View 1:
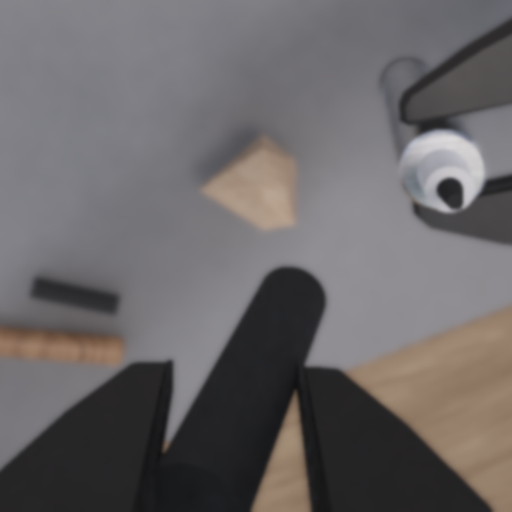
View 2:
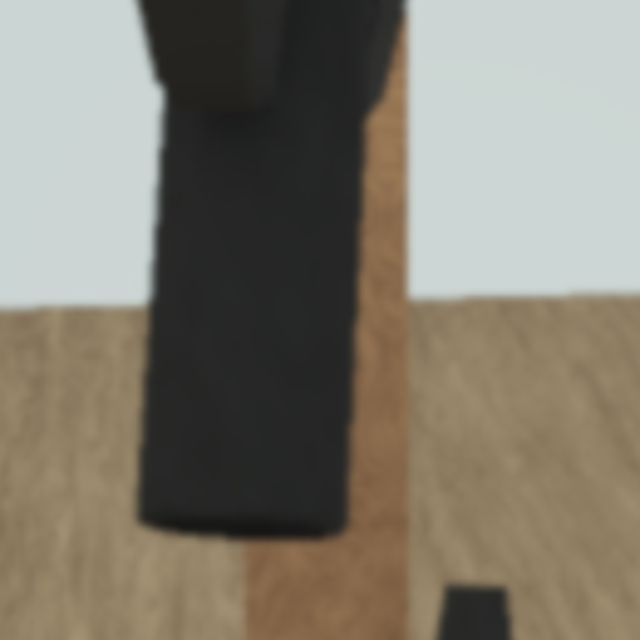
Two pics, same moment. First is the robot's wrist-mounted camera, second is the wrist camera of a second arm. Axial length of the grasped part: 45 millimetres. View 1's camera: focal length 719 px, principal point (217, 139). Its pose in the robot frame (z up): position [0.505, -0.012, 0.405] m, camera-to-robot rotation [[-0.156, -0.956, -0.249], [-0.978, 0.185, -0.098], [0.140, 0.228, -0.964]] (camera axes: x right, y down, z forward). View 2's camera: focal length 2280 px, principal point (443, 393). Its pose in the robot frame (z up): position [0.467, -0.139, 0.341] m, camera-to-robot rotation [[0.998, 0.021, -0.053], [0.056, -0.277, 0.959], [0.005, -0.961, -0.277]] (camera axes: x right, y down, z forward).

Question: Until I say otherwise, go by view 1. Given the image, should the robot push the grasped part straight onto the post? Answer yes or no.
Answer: No. Tilt the grasped part's rear end 9 degrees right, pivoting on its leading end. Move the grasped part 25.3 mm right and 13.9 mm to the near side. Then guide it straight on.
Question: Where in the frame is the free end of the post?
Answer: (455, 202)
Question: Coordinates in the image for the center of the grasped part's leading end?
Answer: (293, 296)
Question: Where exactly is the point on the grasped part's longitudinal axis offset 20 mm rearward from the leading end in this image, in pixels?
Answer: (259, 367)
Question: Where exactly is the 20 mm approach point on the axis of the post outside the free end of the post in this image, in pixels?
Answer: (478, 259)
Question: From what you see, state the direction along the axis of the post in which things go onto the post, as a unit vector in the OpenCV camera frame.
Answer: [0.17, -0.26, 0.95]
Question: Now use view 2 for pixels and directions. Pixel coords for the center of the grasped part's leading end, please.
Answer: (241, 529)
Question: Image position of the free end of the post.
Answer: (476, 586)
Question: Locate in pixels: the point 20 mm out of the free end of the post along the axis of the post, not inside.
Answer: (494, 82)
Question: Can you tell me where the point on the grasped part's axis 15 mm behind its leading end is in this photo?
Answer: (257, 244)
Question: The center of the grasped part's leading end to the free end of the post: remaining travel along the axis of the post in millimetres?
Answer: 1.1 mm
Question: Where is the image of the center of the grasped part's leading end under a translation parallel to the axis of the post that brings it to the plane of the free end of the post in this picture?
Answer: (240, 551)
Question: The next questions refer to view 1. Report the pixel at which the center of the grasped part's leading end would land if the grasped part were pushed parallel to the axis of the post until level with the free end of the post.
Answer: (293, 293)
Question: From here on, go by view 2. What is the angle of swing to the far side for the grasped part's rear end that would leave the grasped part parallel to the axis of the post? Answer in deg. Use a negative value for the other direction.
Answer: -9
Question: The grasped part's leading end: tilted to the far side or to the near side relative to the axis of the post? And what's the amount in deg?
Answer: near side, 9 degrees
